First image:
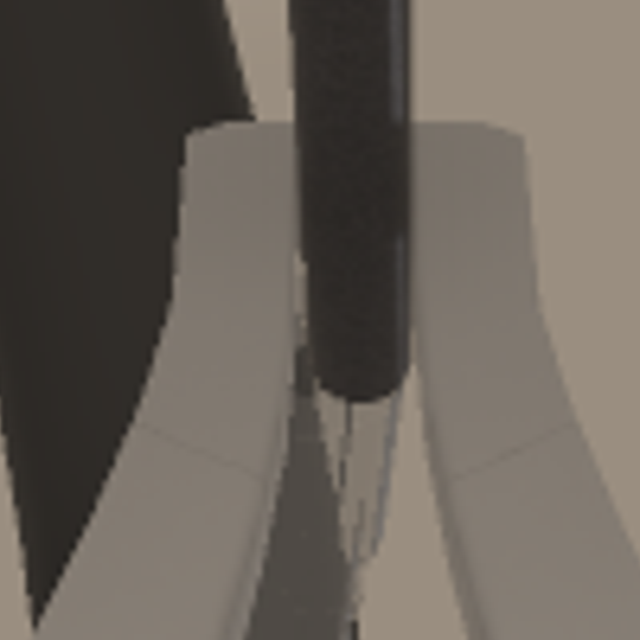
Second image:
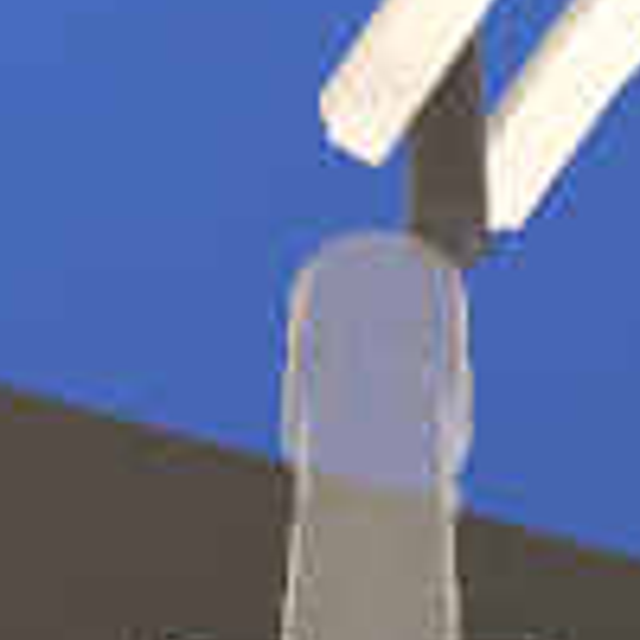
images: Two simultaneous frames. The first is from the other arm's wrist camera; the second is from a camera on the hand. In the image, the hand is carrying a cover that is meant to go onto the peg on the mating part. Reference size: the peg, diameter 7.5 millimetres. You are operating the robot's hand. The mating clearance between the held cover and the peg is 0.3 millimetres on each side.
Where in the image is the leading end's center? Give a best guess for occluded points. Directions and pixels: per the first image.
x=305, y=351

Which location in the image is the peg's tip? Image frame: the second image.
x=449, y=244

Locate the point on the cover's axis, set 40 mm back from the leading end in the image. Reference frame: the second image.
x=372, y=567

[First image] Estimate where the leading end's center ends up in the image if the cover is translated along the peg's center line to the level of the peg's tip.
x=302, y=303

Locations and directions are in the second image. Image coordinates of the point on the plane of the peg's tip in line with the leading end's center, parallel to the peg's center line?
x=379, y=261

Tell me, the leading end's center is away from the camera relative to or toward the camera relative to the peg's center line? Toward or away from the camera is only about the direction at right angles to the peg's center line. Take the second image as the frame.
away

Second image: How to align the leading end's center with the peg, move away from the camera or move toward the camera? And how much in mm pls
toward, 2 mm

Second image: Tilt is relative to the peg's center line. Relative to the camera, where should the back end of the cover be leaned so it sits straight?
Away from the camera

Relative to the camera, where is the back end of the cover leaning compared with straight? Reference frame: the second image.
Toward the camera

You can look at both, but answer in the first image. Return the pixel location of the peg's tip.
x=359, y=362

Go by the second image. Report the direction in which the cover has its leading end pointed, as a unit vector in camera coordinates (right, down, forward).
[0.03, -0.49, 0.87]

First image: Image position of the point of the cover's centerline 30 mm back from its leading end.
x=284, y=578

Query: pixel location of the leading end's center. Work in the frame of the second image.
x=379, y=305

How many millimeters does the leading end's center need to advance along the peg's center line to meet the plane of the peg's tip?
7 mm

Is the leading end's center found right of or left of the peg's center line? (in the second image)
left

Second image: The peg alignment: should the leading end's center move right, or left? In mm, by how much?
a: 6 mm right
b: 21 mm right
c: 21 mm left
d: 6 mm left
a

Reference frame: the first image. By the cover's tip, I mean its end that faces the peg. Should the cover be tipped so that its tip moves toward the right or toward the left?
Its tip should move toward the left.
